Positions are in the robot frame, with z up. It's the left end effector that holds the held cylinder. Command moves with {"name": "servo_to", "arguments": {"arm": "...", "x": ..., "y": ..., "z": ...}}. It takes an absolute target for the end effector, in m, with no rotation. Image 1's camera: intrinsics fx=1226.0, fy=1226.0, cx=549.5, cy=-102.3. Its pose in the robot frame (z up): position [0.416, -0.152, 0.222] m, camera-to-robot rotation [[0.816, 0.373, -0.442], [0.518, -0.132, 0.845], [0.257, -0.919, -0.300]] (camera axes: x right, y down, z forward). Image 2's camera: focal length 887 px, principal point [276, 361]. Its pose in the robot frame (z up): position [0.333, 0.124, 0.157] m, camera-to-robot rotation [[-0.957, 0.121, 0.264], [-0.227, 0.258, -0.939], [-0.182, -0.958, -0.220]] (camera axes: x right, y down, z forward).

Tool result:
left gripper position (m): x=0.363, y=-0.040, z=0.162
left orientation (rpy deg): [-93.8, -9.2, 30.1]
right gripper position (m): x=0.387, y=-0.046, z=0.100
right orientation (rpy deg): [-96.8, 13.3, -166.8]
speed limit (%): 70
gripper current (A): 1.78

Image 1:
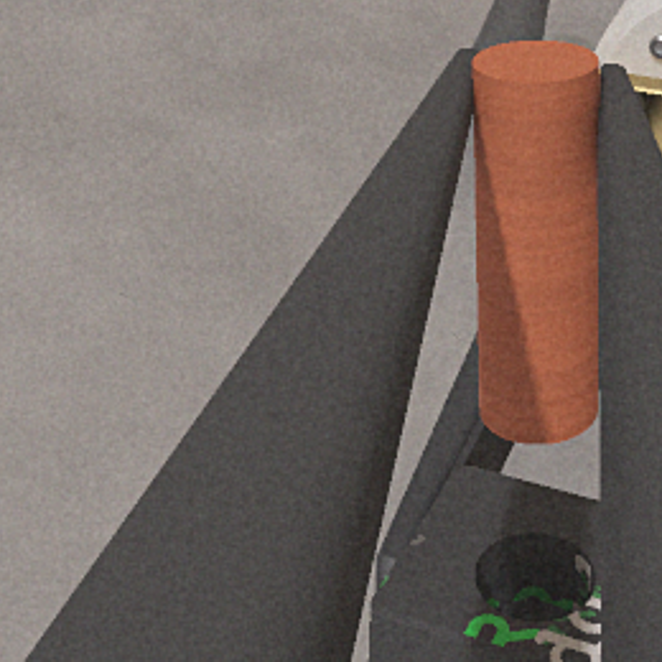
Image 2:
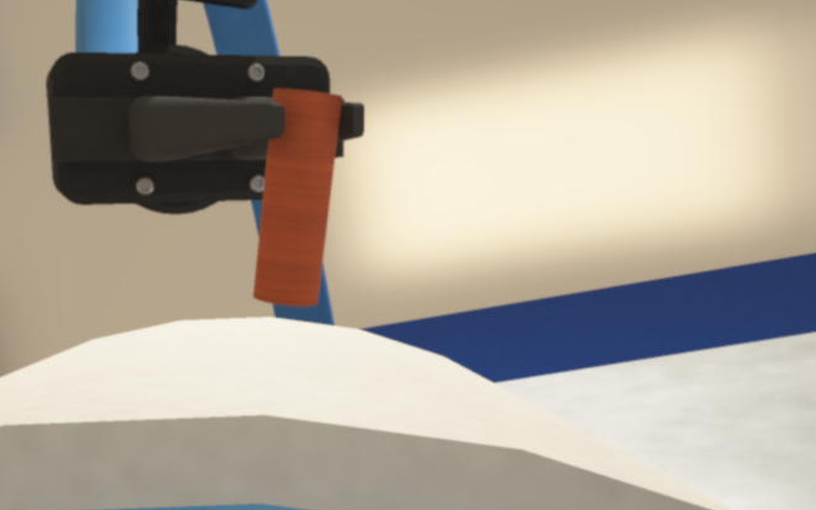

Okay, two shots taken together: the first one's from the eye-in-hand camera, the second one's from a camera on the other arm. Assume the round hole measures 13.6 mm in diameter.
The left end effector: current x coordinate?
0.363 m
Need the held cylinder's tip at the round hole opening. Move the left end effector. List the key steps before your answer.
Now at x=0.363, y=-0.040, z=0.162
Move by x=0.006, y=-0.001, z=-0.019
x: 0.363 + 0.006 = 0.369
y: -0.040 - 0.001 = -0.041
z: 0.162 - 0.019 = 0.143
Final answer: {"name": "servo_to", "arguments": {"arm": "left", "x": 0.369, "y": -0.041, "z": 0.143}}
